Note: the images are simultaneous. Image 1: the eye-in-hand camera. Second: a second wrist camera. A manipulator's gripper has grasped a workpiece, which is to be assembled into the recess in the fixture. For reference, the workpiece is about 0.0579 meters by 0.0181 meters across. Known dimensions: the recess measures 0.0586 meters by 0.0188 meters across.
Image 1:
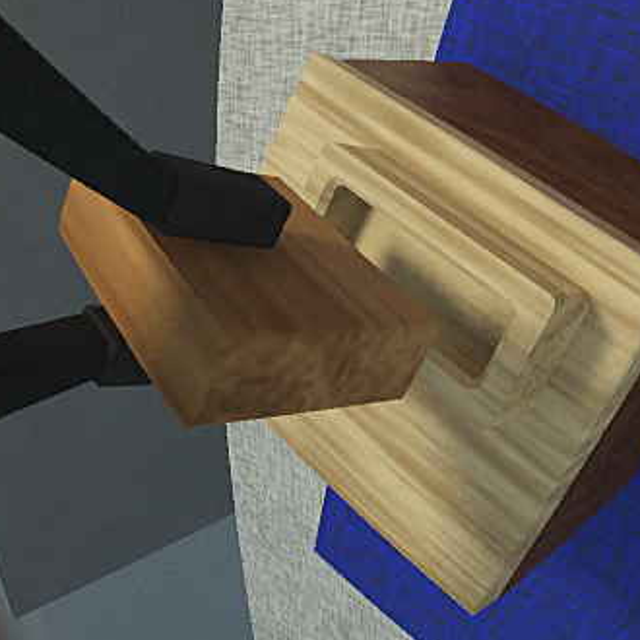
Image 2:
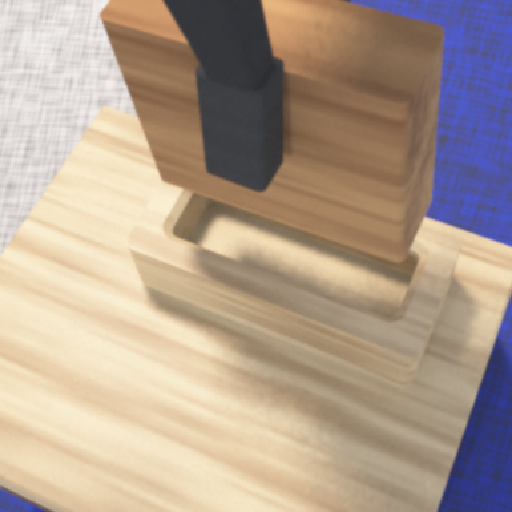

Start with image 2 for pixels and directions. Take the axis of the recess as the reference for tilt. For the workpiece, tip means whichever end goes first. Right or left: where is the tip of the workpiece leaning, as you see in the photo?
right

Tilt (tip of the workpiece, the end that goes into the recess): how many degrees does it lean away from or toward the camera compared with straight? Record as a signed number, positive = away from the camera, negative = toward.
-3°
